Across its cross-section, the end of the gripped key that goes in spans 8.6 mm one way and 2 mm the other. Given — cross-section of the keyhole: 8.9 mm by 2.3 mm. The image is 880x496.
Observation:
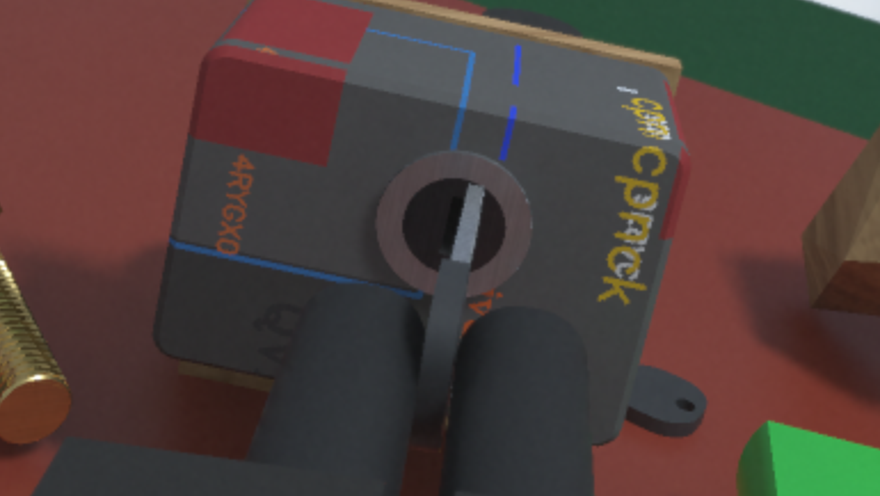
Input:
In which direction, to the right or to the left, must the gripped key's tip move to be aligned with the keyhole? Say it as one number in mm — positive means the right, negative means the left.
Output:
-2.3
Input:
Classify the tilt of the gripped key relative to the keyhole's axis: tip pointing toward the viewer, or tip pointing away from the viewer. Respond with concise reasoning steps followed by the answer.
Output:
If it were straight, the gripped key would be seen about 24° from end-on
It's seen about 22° from end-on
Its tail end leans 24 - 22 = 2° toward the viewer, so its tip points away from the viewer
So: away
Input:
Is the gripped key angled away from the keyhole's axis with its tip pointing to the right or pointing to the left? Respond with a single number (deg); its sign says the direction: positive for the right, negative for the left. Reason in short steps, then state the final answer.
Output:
Tip at x=473, y=207
50 mm back along its center line: x=432, y=392
If it were straight, that would be at x=446, y=412
The difference has a component of 17.1 px to the left
At about 10.1 px/mm, that's 17.1 / 10.1 = 1.7 mm
Its tail end leans asin(1.7 / 50) = 2° that way, so its tip points to the right
So: +2
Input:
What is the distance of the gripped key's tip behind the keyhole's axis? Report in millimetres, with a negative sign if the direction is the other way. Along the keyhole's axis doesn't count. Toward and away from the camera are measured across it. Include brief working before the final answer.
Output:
Tip at x=473, y=207, keyhole at x=454, y=226
Gap along the axis ≈ 6.6 mm
Pushed straight in, it lands at x=476, y=188
Its miss has a component of 40.7 px toward the viewer
Scale that way ≈ 6.64 px/mm
Offset = 40.7 / 6.64 = 6.1 mm
So: -6.1
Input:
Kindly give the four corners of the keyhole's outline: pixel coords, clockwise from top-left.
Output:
x=452, y=195, x=468, y=199, x=455, y=256, x=439, y=253
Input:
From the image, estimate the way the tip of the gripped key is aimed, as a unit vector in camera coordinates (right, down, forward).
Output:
[0.04, -0.17, 0.98]
